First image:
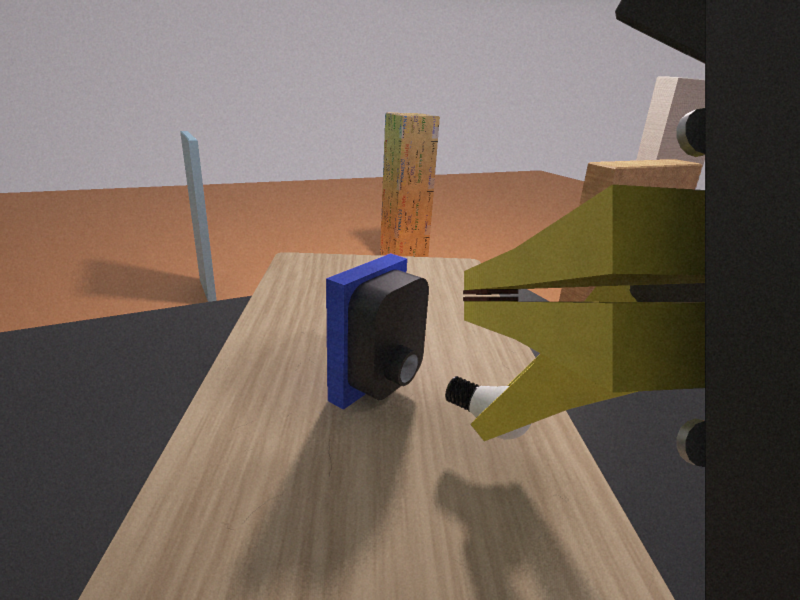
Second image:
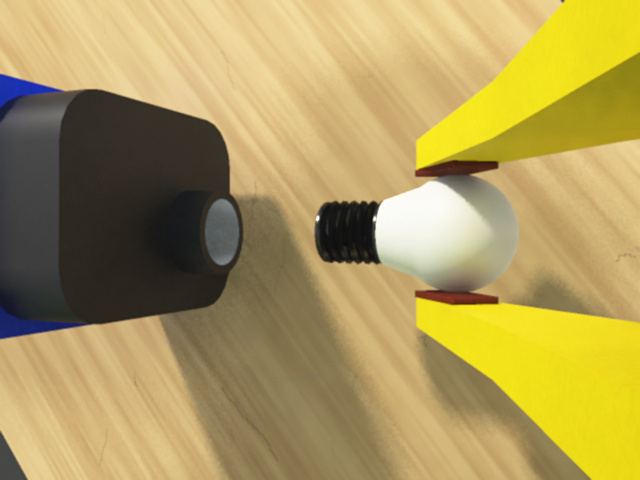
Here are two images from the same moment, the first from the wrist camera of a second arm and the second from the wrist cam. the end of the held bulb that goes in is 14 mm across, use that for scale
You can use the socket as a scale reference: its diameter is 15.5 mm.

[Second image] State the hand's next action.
It's lined up and straight, so push it straight in.
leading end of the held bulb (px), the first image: x=451, y=388
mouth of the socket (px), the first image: x=409, y=368
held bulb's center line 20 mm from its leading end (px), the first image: x=487, y=404
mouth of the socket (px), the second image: x=222, y=232
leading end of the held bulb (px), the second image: x=326, y=232
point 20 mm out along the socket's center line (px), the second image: x=300, y=231
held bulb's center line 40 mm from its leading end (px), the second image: x=510, y=233
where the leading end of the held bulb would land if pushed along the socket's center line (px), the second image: x=223, y=232
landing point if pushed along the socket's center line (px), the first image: x=409, y=369
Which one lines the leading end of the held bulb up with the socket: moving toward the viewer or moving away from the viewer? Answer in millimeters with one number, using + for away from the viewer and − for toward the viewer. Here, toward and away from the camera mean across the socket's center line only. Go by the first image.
-0.3
